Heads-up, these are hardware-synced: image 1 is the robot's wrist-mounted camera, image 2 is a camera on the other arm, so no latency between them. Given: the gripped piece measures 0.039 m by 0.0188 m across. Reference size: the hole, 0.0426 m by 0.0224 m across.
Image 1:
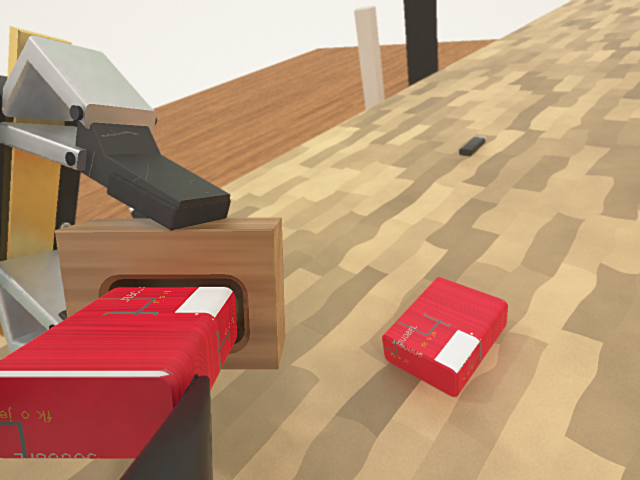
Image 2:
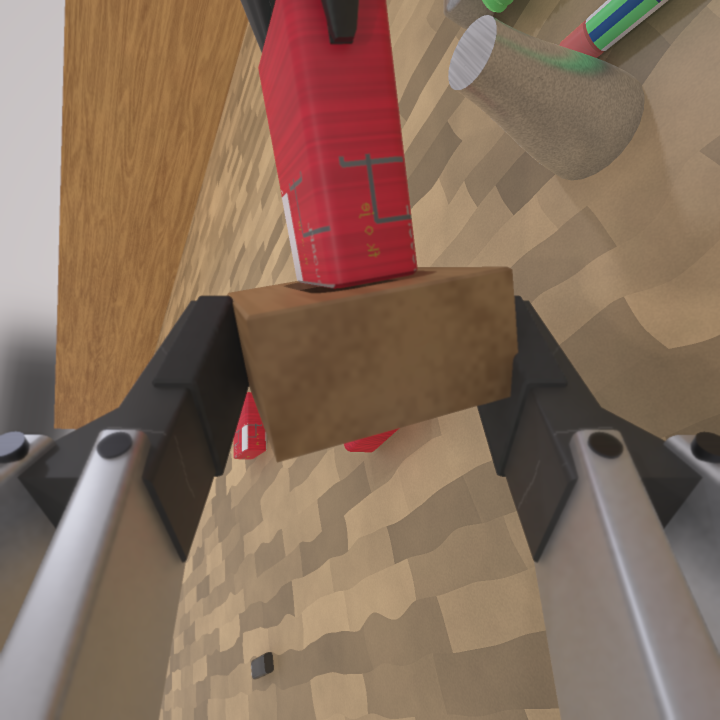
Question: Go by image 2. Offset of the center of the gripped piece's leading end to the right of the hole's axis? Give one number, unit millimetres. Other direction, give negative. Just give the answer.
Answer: 0.0
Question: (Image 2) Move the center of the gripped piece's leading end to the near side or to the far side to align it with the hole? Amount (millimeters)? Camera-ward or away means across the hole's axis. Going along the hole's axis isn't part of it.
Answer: 0.0 mm
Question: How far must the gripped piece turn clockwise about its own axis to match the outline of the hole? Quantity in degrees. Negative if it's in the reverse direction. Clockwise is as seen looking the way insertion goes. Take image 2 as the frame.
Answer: 0
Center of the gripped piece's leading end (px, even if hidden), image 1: (174, 315)
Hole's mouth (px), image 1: (174, 315)
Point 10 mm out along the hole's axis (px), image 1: (162, 328)
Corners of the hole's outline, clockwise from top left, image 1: (103, 281), (240, 280), (244, 348), (111, 348)
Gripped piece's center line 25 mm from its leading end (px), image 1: (138, 353)
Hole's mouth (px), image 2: (350, 279)
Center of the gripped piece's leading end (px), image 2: (350, 279)
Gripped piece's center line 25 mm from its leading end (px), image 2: (332, 164)
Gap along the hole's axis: 0.2 mm
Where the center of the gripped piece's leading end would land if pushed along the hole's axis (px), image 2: (350, 279)
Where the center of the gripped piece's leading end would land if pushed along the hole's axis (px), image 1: (174, 315)
